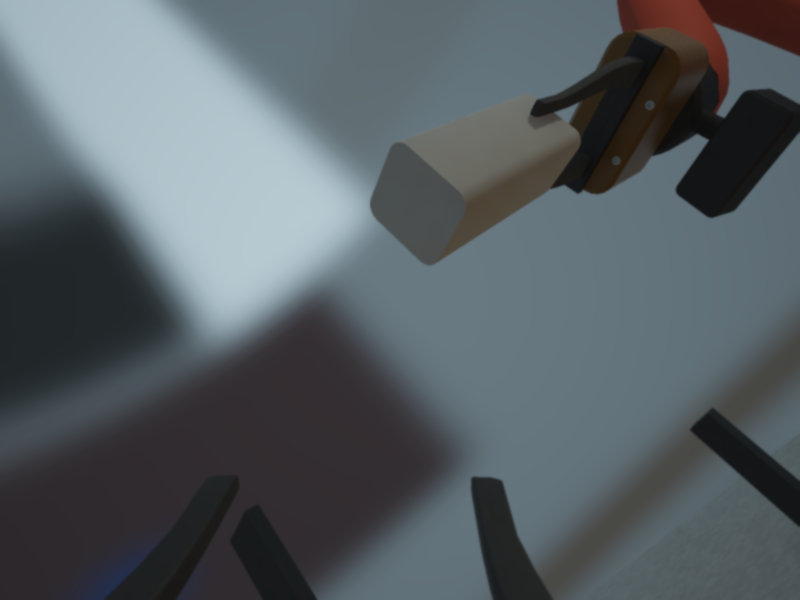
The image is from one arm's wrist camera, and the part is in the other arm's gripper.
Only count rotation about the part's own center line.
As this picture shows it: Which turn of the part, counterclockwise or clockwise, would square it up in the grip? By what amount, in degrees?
counterclockwise, 8 deg
